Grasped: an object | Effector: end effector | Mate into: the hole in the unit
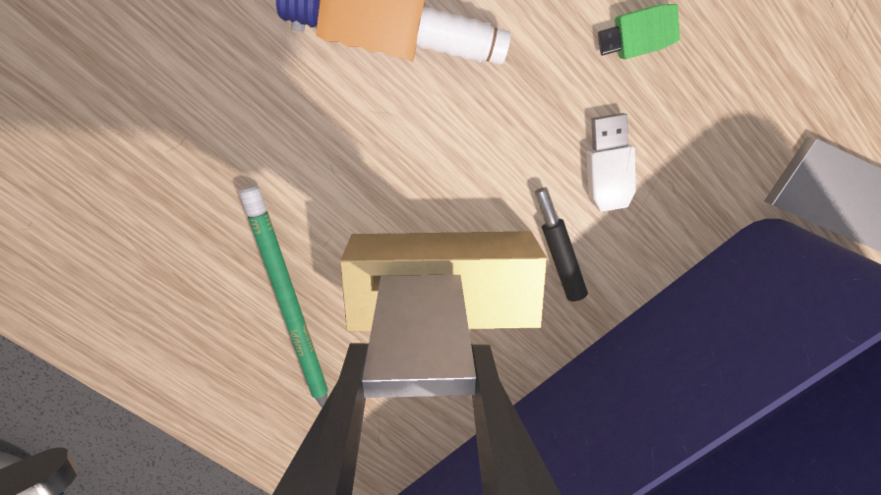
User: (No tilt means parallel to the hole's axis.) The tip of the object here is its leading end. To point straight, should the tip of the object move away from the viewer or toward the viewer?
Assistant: away
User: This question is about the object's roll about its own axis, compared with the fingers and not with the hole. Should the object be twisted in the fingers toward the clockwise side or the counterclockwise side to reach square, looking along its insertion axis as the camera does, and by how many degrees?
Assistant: the clockwise side, 2 degrees
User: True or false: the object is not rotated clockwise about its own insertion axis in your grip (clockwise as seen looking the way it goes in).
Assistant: True
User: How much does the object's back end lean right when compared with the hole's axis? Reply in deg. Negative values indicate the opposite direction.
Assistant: 0
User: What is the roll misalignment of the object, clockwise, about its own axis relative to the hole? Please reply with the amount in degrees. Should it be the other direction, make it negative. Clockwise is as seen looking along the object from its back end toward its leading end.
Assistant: 0
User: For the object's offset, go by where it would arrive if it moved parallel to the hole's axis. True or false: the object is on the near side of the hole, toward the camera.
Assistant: True
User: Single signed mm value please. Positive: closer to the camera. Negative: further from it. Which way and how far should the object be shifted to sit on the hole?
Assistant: -2.7
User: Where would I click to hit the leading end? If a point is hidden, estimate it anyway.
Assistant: (421, 281)
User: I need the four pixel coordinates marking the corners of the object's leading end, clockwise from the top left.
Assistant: (380, 275), (460, 274), (460, 287), (381, 289)
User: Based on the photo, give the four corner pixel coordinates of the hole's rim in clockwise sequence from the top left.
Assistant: (370, 275), (450, 274), (450, 289), (371, 291)
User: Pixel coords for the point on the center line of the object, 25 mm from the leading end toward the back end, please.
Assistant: (420, 320)
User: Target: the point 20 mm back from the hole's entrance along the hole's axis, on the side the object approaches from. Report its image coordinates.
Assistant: (408, 310)
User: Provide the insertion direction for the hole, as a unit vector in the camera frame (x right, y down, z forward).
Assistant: [-0.02, -0.37, 0.93]
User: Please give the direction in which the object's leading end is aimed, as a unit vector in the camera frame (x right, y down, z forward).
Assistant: [-0.03, -0.41, 0.91]
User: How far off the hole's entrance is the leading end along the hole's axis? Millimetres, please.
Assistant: 4.2 mm
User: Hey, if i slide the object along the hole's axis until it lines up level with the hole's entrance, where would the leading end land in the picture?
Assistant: (421, 276)
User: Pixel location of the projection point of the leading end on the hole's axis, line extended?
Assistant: (410, 288)
